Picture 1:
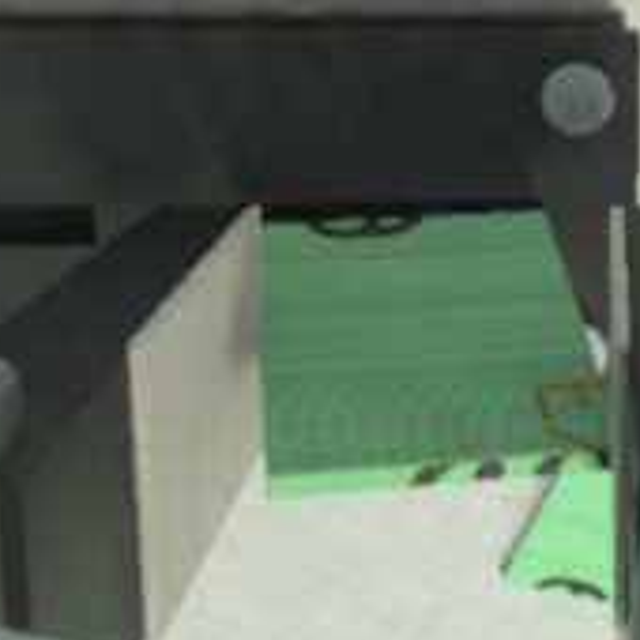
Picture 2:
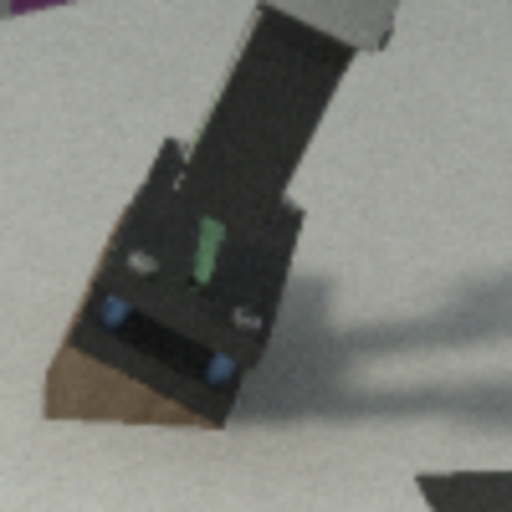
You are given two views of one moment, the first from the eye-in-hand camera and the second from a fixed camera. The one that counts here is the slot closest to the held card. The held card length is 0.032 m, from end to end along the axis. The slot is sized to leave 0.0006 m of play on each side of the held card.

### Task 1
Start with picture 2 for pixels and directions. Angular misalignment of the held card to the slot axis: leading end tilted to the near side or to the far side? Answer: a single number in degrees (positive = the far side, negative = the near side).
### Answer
8
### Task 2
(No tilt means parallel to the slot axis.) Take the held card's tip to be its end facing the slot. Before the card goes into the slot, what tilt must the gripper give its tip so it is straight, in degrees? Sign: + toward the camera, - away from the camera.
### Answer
+8°
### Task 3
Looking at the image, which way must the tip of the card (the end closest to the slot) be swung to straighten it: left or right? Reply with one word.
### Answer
left
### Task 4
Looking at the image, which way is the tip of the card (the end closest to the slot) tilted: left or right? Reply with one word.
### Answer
right
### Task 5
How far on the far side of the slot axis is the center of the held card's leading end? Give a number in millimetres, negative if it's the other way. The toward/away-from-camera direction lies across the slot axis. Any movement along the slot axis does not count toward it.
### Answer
-1.1
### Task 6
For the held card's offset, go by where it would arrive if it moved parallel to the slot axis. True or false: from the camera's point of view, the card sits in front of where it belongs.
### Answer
True
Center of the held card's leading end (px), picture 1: (400, 227)
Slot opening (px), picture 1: (388, 223)
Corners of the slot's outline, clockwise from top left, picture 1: (235, 204), (538, 202), (537, 241), (236, 244)
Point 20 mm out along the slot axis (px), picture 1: (379, 278)
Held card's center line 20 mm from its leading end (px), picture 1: (428, 368)
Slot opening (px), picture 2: (203, 270)
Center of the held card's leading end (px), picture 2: (207, 264)
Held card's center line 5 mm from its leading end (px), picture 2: (211, 241)
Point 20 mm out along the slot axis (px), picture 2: (252, 184)
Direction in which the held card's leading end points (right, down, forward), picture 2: [-0.16, 0.87, 0.47]
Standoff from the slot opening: 1.9 mm
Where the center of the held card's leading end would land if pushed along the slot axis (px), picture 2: (203, 272)
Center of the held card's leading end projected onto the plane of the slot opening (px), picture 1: (401, 223)
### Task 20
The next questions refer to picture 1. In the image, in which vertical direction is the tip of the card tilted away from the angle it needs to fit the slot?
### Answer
Up
